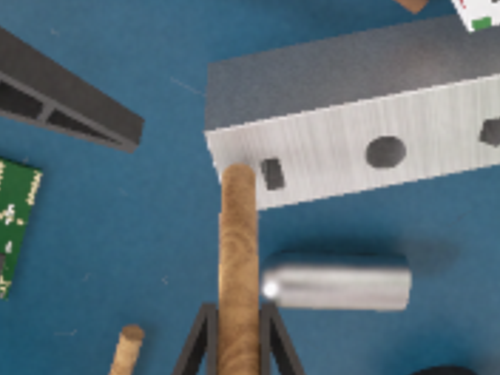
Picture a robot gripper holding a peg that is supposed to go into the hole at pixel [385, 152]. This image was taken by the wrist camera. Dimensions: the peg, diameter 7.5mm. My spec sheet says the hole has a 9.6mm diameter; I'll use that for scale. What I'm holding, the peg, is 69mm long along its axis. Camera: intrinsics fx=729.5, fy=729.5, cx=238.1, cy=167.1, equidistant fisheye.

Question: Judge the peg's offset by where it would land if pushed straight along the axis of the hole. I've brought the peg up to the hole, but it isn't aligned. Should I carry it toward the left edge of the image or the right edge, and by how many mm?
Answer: The right edge, 33.2 mm
